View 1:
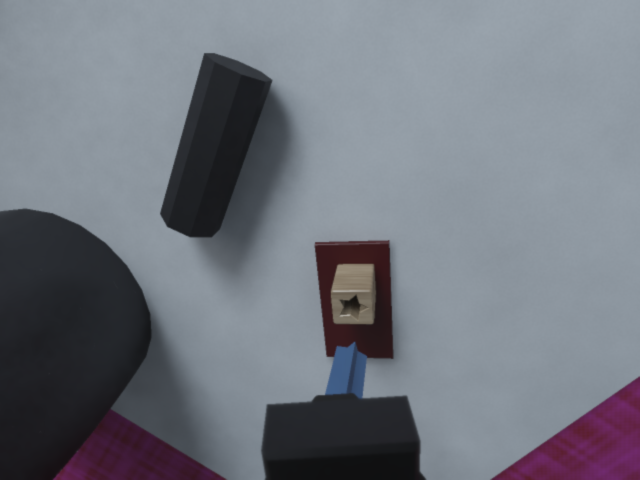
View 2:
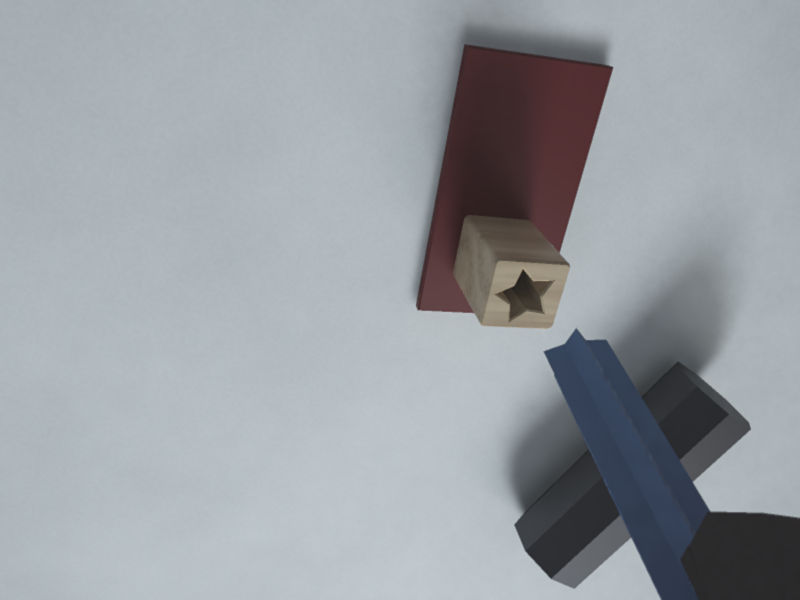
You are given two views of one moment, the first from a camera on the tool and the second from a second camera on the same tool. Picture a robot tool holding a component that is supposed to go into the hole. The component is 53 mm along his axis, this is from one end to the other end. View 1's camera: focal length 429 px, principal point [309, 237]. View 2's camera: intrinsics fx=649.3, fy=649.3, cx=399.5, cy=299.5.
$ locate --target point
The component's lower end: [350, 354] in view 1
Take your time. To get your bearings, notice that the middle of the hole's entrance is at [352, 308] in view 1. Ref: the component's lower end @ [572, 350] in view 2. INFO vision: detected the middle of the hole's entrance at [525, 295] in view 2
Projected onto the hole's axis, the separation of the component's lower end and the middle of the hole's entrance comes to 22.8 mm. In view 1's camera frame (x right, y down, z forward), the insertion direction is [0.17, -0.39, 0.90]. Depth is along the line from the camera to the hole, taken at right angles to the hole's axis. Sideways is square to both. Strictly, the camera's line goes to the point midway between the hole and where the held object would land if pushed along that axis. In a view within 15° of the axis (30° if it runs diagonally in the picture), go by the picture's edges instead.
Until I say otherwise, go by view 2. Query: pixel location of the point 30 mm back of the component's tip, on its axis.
[664, 521]

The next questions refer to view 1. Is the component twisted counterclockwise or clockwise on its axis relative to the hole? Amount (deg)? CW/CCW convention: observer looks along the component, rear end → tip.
clockwise, 1 degree

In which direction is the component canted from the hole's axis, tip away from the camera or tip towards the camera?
away

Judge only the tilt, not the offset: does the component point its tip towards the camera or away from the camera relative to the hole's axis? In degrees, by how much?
away, 8 degrees

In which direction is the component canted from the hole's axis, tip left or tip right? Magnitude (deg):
right, 1 degree

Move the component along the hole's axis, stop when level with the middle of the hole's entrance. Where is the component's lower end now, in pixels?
[356, 314]

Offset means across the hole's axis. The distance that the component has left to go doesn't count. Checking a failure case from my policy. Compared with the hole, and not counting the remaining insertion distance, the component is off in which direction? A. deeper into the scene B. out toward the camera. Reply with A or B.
A

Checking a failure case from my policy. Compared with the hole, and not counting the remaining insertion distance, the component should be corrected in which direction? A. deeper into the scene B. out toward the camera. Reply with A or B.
B

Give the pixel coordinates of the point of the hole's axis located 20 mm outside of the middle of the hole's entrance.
[347, 341]

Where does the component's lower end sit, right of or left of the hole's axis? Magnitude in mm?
right, 1.6 mm

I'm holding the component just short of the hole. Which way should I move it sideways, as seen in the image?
Left.

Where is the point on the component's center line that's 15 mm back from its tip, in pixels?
[345, 381]

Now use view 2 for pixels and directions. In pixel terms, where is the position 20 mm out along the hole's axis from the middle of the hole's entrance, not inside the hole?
[567, 355]

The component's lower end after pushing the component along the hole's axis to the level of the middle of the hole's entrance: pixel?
[523, 282]
